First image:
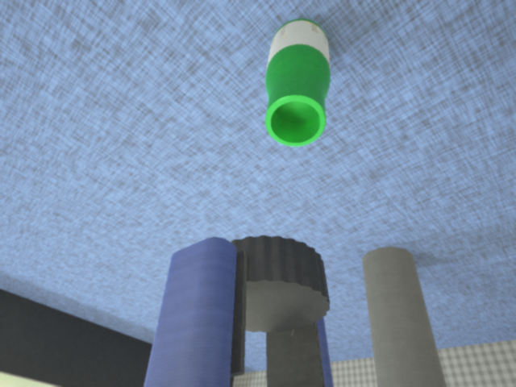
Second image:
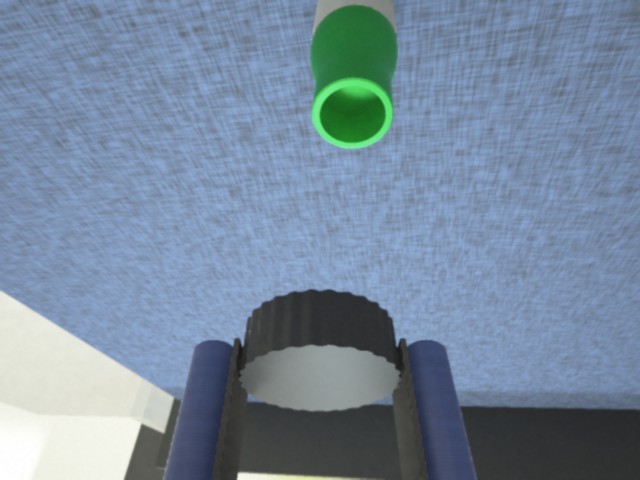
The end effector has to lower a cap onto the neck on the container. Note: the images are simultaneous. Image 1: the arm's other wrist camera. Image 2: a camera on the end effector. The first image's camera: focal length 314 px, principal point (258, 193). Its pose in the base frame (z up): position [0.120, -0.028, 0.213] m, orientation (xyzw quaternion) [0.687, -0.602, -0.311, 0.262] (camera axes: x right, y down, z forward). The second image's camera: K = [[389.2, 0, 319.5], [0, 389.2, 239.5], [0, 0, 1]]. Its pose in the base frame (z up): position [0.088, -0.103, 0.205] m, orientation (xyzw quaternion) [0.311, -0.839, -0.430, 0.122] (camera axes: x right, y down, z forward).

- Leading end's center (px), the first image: (264, 268)
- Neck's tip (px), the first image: (295, 123)
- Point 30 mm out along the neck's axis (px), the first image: (292, 165)
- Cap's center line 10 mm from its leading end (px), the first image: (264, 300)
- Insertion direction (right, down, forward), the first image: [0.11, -0.74, 0.67]
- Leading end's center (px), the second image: (319, 331)
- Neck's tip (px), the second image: (352, 116)
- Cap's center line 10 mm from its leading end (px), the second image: (319, 370)
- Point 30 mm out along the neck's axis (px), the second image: (351, 174)
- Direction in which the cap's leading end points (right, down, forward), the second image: [0.00, -0.74, 0.67]
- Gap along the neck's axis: 81.0 mm
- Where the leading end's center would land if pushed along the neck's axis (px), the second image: (333, 125)
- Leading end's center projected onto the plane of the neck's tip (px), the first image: (281, 116)
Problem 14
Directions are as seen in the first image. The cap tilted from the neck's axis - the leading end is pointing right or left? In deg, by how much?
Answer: Left, 6°
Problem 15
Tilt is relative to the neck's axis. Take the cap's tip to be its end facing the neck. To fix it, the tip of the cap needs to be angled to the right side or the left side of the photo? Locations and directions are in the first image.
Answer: It needs to be angled to the right side.
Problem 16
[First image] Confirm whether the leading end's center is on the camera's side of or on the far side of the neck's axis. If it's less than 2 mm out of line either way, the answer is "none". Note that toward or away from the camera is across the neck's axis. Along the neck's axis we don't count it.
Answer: Camera's side
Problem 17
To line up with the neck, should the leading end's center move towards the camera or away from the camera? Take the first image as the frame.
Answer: Away
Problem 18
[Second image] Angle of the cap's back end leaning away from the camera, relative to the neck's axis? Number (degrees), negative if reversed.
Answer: -5
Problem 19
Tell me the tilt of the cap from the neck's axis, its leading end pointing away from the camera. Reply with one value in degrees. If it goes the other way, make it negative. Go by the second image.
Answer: +5
